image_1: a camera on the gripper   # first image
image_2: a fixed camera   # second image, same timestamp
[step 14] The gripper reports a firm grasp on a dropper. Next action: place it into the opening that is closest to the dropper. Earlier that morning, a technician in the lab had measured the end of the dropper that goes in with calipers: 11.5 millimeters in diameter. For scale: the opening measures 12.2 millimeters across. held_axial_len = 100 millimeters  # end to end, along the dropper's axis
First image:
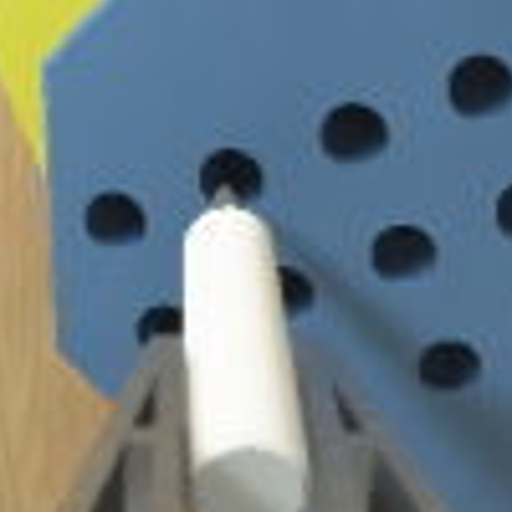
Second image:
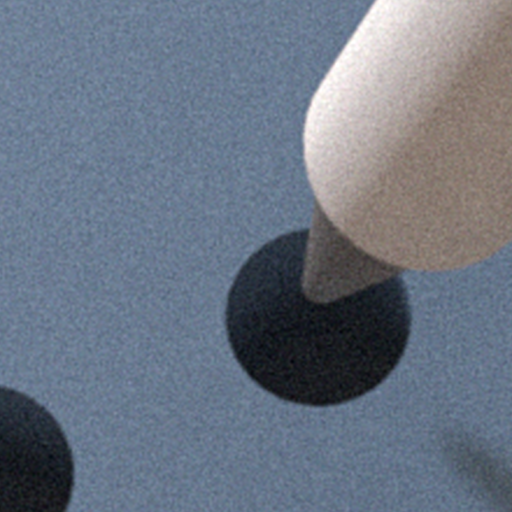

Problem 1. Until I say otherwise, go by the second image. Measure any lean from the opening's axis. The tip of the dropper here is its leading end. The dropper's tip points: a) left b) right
a
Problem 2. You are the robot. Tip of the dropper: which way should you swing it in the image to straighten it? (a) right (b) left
a
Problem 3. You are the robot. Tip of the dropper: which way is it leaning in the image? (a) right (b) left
b
